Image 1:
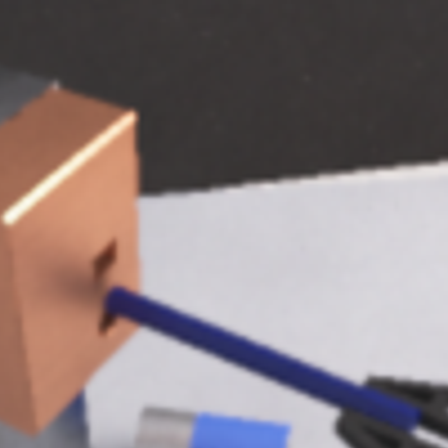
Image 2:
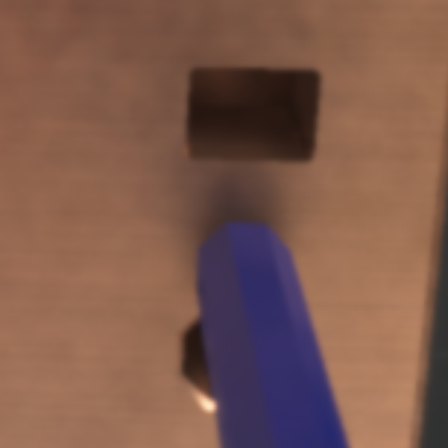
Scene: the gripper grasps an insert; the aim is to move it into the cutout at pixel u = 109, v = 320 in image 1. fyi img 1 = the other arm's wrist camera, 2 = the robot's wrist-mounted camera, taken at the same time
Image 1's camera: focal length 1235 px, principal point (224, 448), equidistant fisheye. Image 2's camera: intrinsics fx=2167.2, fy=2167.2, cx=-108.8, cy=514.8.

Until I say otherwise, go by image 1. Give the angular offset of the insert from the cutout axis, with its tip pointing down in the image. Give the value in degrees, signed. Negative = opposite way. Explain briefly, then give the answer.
Tip at (112, 298)
50 mm back along its center line: (292, 373)
If it were straight, that would be at (292, 373)
The difference has a component of 0.0 px up in the image
At about 4.38 px/mm, that's 0.0 / 4.38 = 0.0 mm
Its back end leans asin(0.0 / 50) = 0° that way
So: 0
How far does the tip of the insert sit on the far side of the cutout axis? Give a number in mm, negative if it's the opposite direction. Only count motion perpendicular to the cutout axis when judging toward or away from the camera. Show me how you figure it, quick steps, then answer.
Image 1: tip at (112, 298), cutout at (109, 320)
Image 2: tip at (242, 267), cutout at (235, 356)
Let g be the gap along the axis, d the offset away from image 1's camera, and s the offset downward in image 1
s ≈ -5.2 mm
In image 1 it looks -1.4 mm out along the axis: 0.89 g + 0.46 d = -1.4
In image 2 it looks -6.6 mm out along the axis: 0.34 g + 0.83 d + 0.45 s = -6.6
Solving: g = 1.4 mm, d = -5.7 mm
So: -5.7
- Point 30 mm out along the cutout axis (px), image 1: (212, 363)
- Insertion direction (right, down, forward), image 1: [-0.86, -0.39, 0.34]
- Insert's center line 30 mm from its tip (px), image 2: (273, 405)
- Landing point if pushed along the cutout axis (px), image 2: (241, 262)
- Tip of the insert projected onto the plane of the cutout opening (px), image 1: (107, 296)
